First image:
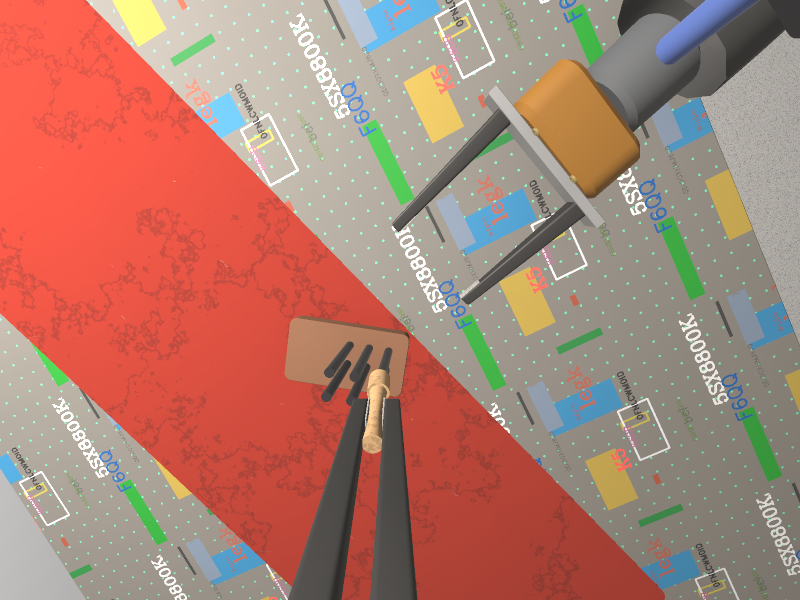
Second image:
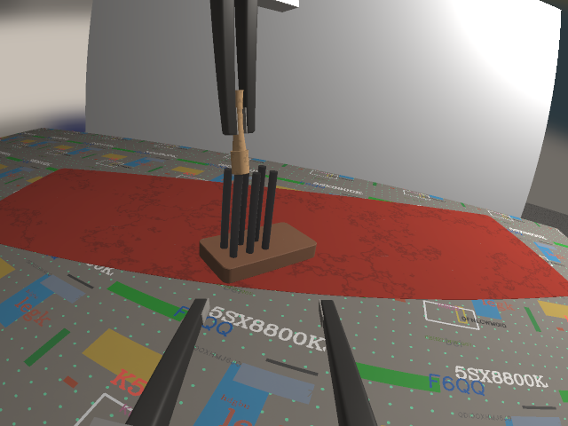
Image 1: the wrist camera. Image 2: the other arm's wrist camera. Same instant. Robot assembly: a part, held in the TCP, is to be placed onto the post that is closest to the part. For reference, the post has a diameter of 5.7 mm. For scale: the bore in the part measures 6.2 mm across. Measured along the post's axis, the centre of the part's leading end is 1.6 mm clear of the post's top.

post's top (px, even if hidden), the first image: (379, 380)
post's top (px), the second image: (238, 174)
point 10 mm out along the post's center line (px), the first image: (377, 387)
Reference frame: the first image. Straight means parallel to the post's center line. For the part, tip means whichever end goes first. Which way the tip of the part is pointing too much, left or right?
It points too much to the left.
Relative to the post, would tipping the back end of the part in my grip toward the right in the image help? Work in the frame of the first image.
No
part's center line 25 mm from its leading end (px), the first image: (376, 405)
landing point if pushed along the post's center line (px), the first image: (380, 377)
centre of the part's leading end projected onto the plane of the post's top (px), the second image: (240, 175)
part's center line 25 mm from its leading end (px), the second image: (238, 133)
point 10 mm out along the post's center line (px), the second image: (239, 159)
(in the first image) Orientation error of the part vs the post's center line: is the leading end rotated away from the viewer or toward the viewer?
toward
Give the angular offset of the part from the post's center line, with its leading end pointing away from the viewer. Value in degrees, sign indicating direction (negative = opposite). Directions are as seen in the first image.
-9
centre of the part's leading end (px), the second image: (240, 173)
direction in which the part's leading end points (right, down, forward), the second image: [0.03, 0.95, 0.31]
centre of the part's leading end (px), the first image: (379, 378)
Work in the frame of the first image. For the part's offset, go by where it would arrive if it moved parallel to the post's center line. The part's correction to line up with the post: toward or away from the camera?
Away
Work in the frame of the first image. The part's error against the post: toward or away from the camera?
Toward
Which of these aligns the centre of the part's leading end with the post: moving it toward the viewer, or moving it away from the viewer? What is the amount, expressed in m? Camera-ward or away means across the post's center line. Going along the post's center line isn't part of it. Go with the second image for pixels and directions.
away, 0.0016 m
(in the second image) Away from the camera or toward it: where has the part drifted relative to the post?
Toward it
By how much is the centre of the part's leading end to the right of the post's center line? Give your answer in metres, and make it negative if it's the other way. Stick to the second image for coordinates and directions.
0.0012
